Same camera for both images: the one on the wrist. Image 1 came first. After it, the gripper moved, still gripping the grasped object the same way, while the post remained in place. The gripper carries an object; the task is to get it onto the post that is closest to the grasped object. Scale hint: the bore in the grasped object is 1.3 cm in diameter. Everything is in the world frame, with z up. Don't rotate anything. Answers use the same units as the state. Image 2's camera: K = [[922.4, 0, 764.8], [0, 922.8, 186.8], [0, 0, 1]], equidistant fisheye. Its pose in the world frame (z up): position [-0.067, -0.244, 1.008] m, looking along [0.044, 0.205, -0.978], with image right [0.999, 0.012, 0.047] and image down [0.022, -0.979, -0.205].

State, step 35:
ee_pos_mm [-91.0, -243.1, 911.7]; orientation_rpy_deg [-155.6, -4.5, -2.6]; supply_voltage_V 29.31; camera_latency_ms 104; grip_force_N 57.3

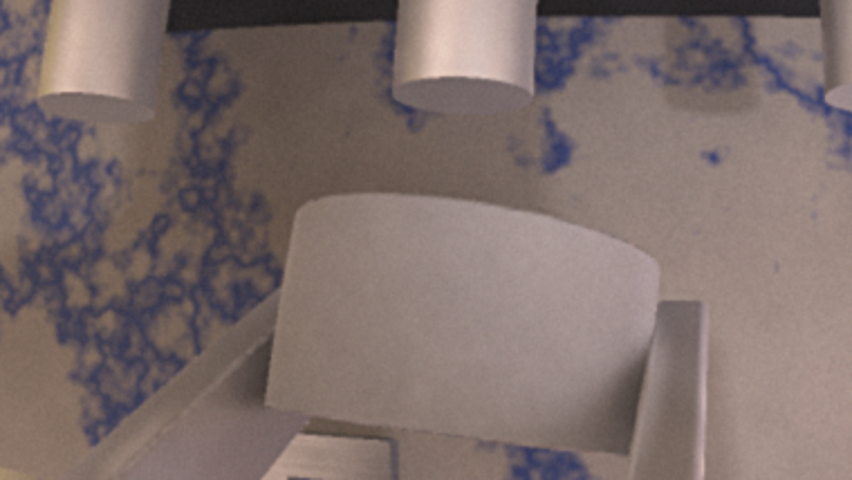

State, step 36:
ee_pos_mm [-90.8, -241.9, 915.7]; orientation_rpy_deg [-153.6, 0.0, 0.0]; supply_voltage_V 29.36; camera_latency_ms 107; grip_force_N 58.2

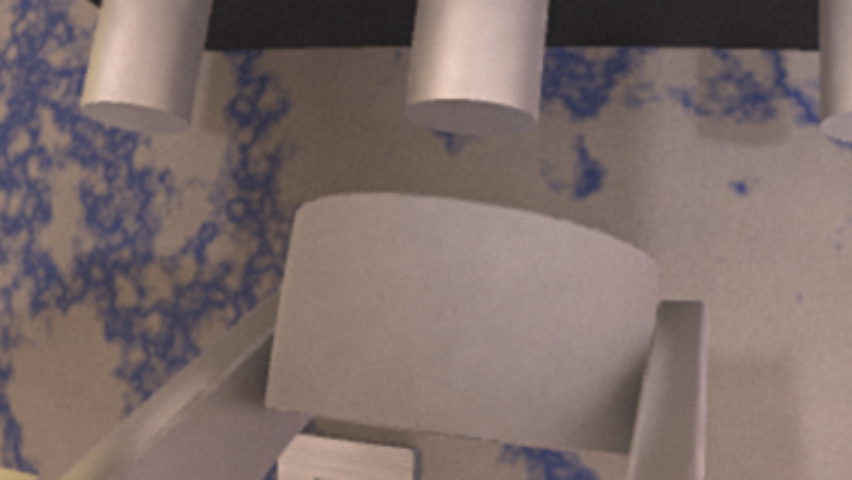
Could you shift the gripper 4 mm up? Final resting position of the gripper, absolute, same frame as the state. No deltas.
[-90.8, -241.9, 919.7]
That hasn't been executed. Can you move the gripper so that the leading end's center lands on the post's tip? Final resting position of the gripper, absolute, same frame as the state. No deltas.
[-90.9, -230.5, 920.8]
